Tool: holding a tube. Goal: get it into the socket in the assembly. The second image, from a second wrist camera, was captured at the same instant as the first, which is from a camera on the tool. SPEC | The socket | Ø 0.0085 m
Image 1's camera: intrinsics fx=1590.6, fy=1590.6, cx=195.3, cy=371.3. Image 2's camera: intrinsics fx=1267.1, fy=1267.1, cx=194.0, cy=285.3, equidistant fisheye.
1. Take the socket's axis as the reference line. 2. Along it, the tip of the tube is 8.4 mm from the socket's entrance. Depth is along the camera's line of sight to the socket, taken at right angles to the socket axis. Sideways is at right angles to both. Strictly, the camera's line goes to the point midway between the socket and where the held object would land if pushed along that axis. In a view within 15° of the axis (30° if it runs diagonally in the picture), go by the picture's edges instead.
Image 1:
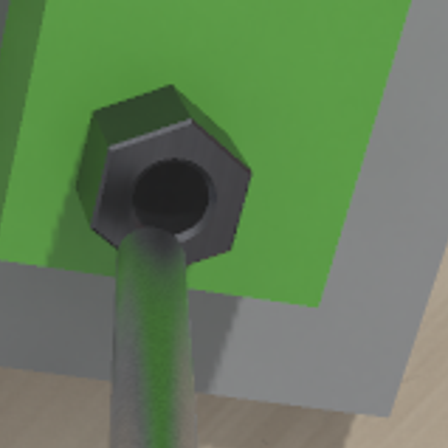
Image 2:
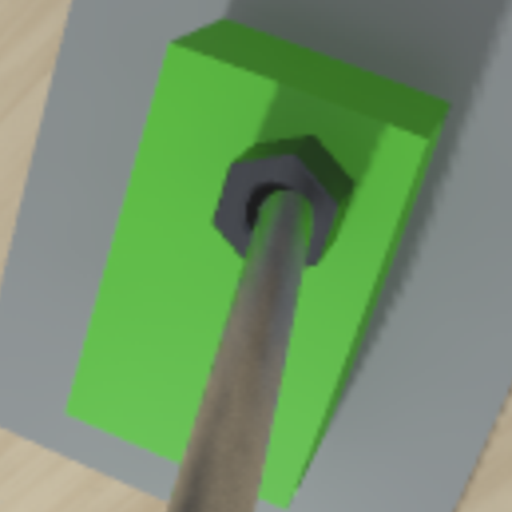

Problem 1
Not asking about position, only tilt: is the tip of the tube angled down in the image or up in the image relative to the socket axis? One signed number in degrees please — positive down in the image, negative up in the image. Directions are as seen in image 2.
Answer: -4

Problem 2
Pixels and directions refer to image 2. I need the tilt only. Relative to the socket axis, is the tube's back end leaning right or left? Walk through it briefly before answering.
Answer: Tip at (286, 216)
50 mm back along its center line: (239, 401)
If it were straight, that would be at (157, 361)
The difference has a component of 80.4 px right
At about 10.02 px/mm, that's 80.4 / 10.02 = 8.0 mm
Its back end leans asin(8.0 / 50) = 9° that way, so its tip points left
Final answer: Right

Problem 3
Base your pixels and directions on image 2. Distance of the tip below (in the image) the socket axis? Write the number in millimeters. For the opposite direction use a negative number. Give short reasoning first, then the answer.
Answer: Tip at (286, 216), socket at (273, 215)
Gap along the axis ≈ 8.4 mm
Pushed straight in, it lands at (301, 199)
Its miss has a component of 19.2 px up in the image
Scale that way ≈ 6.93 px/mm
Offset = 19.2 / 6.93 = 2.8 mm
Final answer: -2.8

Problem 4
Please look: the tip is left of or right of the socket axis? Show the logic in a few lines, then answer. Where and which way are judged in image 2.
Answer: Tip at (286, 216), socket at (273, 215)
Gap along the axis ≈ 8.4 mm
Pushed straight in, it lands at (301, 199)
Its miss has a component of 28.2 px right
Scale that way ≈ 7.04 px/mm
Offset = 28.2 / 7.04 = 4.0 mm
Final answer: Right
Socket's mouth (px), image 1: (172, 201)
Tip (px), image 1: (150, 259)
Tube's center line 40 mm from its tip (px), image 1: (153, 428)
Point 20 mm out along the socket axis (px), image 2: (232, 260)
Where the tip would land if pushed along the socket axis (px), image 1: (137, 229)
